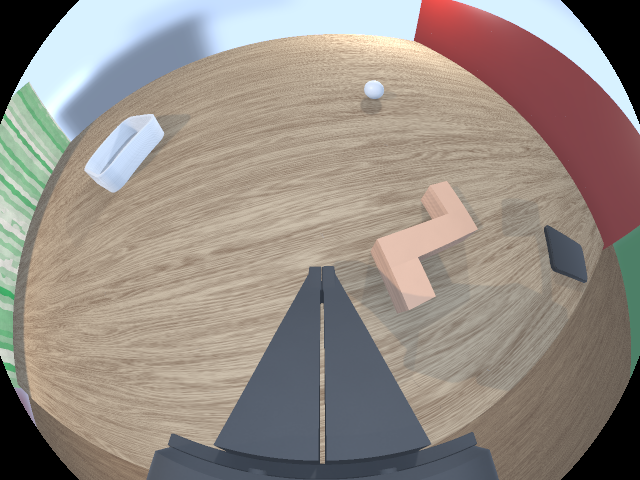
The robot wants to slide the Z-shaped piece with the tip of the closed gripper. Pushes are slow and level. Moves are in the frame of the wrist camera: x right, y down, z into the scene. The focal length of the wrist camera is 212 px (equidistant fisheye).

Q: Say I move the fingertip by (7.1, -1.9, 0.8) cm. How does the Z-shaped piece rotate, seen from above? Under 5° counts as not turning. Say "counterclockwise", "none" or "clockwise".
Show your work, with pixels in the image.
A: The push goes from (321, 273) to (408, 246).
In the image, it goes mostly right.
The center of mass is at (428, 239).
The push's line passes through the center of mass.
Pushing right, through the center of mass, slides it with almost no turn.
Answer: none
